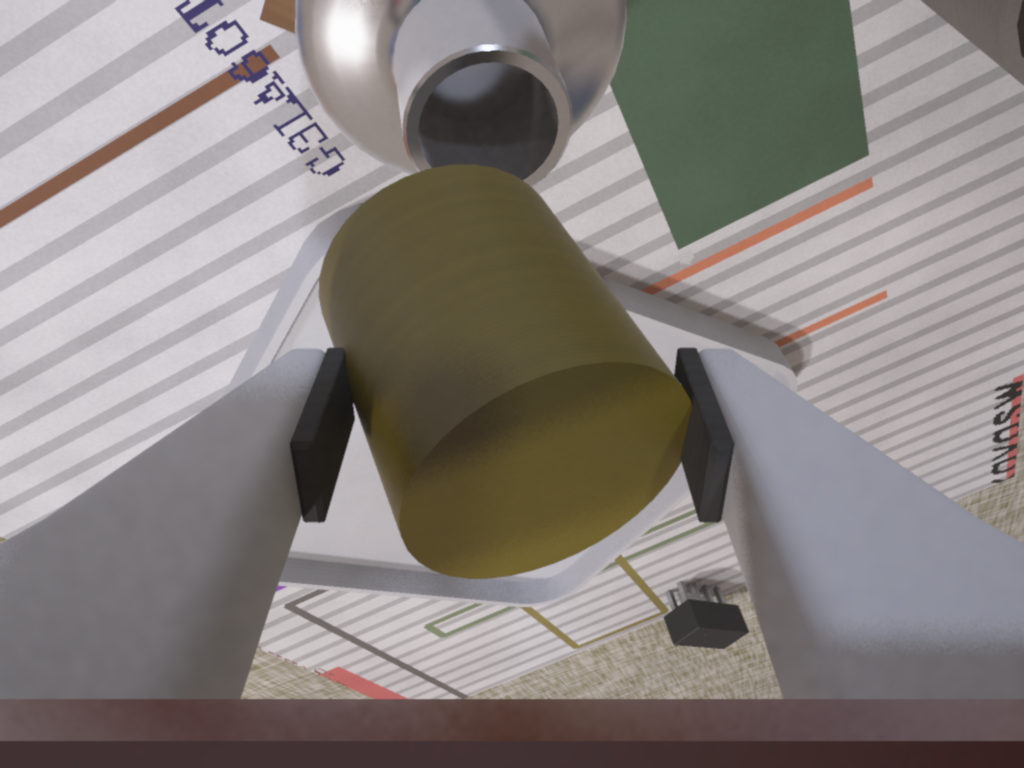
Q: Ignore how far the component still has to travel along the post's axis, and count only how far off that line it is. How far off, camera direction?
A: 3.0 mm too far from the camera.
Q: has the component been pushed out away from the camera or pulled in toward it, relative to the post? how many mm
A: pushed out away from the camera, 3.0 mm
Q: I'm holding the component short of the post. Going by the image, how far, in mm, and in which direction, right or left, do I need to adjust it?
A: 8.7 mm, right
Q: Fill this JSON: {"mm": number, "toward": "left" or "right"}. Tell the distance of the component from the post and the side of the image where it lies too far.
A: {"mm": 8.7, "toward": "left"}
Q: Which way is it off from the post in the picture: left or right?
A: Left
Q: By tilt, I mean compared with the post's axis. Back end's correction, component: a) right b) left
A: b
